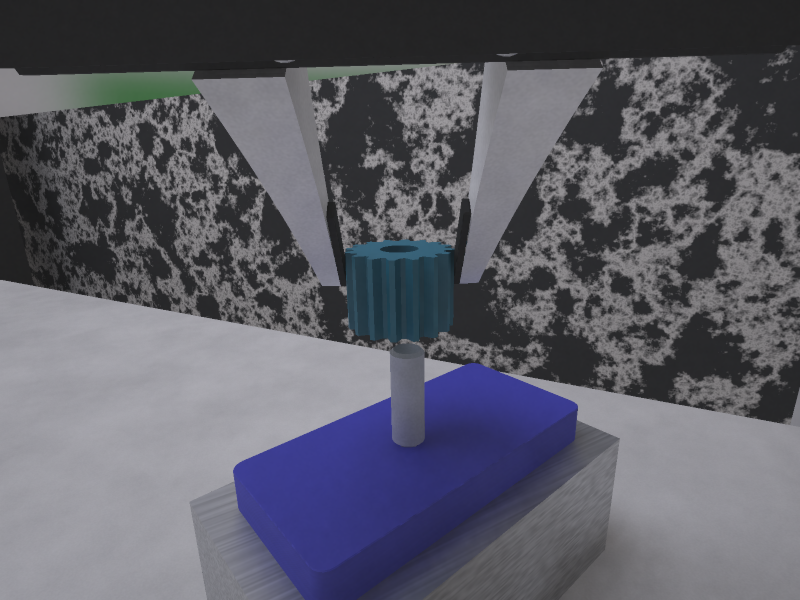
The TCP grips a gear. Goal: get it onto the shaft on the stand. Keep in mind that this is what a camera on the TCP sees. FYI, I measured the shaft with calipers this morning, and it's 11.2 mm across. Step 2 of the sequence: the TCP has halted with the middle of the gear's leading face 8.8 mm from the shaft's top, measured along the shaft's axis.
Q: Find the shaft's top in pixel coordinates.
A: x=406, y=348
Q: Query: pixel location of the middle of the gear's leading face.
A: x=400, y=322
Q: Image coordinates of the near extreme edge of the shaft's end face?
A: x=407, y=354
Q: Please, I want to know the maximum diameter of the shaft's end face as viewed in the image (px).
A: 28 px
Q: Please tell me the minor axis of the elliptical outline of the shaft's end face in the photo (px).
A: 11 px
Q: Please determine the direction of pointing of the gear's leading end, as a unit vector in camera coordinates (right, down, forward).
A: [0.02, 0.96, 0.29]
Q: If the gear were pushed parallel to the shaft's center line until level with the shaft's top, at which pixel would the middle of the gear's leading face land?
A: x=401, y=348
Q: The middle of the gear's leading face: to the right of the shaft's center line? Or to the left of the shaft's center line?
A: Left
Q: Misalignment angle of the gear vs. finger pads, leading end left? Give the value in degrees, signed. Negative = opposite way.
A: 0
